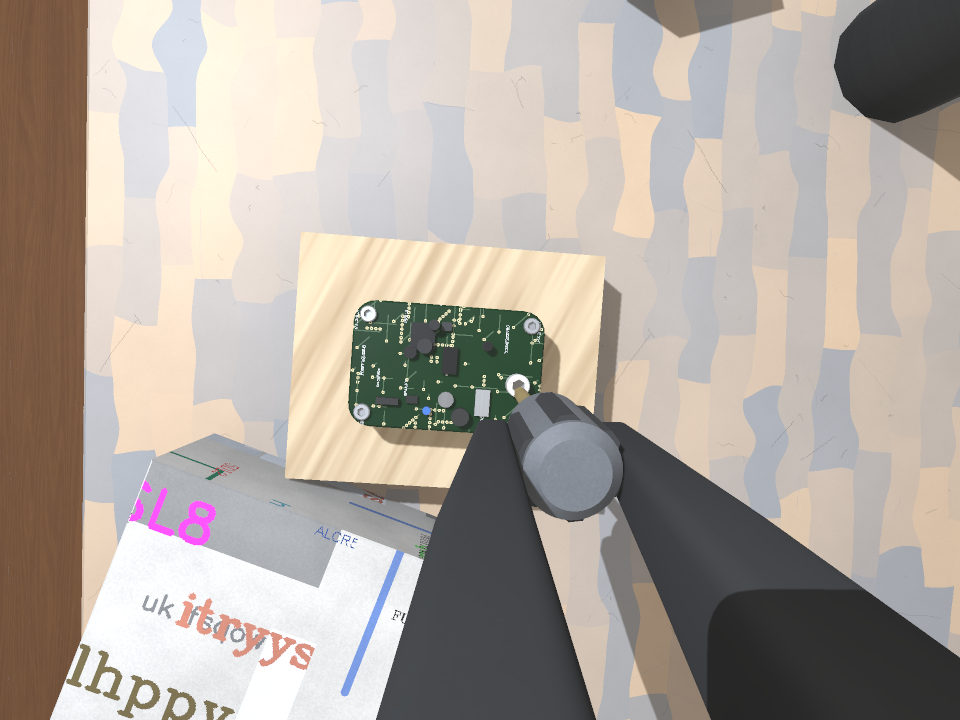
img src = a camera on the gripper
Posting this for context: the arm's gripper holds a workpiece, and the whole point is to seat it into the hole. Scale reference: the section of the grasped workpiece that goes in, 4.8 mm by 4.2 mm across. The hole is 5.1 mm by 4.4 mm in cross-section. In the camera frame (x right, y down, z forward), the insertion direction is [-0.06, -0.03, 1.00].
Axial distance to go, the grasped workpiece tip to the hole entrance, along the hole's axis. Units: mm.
Hard to tell when looking along the axis: probably 0 to 9 mm. A side view would help.
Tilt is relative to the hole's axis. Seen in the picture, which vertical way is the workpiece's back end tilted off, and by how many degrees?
Down, 5.0°
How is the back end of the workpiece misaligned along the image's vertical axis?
Tilted down
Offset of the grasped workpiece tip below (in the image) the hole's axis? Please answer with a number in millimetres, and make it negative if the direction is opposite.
2.0
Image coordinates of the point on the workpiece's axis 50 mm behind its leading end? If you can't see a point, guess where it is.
(539, 421)
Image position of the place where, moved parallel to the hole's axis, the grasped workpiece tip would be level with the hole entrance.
(517, 391)
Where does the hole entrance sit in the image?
(518, 386)
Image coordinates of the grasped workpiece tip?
(519, 392)
